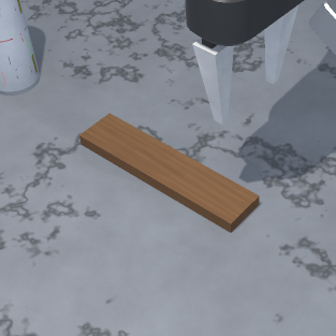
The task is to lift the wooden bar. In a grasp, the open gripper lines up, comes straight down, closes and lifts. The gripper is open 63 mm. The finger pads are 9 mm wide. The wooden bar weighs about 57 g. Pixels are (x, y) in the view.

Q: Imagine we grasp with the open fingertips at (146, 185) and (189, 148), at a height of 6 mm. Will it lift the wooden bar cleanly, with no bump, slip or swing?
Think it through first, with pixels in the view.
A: Way in: clear.
The fingers overlap it by 6 mm from their tips.
Width at the pads: 41 mm
Once gripped, the pads press on it head-on.
Weight: about 57 g
Center of mass: (166, 169), 1 mm horizontally from the middle of where it's gripped
The pads can hold that.
Answer: Yes.
